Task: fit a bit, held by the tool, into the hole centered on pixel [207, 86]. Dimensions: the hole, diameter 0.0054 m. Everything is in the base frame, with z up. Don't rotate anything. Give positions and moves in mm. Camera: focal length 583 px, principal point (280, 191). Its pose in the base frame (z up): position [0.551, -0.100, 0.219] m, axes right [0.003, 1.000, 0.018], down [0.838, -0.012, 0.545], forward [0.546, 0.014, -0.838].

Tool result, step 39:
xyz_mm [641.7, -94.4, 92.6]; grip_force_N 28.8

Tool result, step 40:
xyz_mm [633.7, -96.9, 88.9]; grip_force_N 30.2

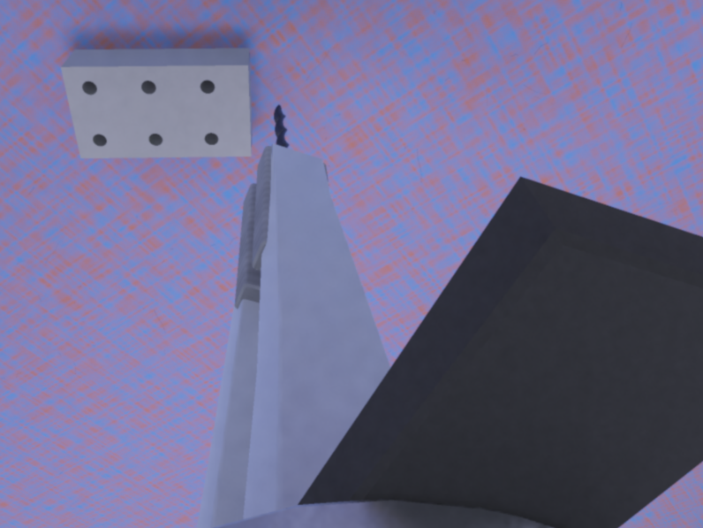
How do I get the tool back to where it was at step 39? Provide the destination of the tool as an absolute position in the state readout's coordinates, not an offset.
[641.7, -94.4, 92.6]
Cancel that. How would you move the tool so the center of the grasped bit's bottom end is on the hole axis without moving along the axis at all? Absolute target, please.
[634.6, -122.9, 88.9]
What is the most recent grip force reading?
30.2 N
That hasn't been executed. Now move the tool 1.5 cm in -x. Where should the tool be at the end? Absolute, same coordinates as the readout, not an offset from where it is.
[618.7, -96.9, 88.9]
